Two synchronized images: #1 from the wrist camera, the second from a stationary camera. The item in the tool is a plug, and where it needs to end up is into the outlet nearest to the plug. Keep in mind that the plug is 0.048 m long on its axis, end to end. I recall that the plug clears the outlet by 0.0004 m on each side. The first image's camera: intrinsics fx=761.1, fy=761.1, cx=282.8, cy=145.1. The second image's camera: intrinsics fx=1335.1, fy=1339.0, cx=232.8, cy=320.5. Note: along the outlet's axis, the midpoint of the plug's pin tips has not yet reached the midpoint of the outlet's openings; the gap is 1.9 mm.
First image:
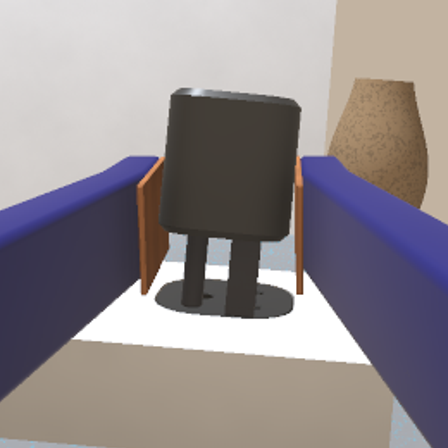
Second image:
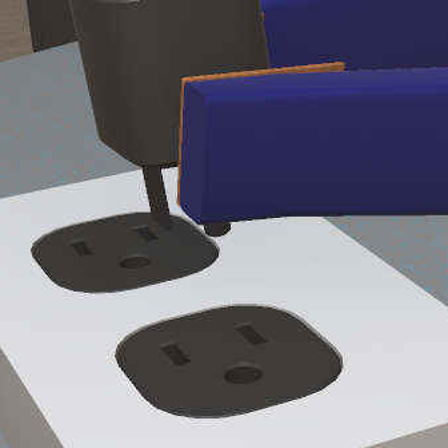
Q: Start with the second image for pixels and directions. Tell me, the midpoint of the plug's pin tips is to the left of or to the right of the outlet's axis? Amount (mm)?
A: 15.0 mm right
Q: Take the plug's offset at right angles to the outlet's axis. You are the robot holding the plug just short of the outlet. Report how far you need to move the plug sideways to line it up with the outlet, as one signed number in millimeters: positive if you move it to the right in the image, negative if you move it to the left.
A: -15.0 mm
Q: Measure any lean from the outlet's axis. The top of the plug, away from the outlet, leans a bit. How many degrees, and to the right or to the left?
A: 6° to the left
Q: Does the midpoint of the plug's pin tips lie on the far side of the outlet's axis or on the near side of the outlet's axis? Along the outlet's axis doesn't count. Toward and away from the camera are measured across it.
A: Far side
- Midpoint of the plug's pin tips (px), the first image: (217, 308)
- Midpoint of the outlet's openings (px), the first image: (226, 296)
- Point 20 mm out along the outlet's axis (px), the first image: (231, 216)
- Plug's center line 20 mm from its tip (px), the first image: (226, 219)
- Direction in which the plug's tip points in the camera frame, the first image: [-0.10, 1.00, -0.01]
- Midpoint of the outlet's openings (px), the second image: (124, 249)
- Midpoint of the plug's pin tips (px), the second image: (204, 222)
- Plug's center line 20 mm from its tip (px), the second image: (185, 119)
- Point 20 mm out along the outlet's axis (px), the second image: (112, 143)
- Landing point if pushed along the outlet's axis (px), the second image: (205, 231)
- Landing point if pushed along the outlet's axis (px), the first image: (216, 316)
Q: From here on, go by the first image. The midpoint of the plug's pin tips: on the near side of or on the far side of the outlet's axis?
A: Near side
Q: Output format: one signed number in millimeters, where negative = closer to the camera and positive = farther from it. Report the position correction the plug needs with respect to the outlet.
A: 15.6
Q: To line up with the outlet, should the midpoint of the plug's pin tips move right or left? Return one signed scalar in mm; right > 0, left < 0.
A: 1.8
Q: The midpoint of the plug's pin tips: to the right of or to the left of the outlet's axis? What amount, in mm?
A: 1.8 mm left
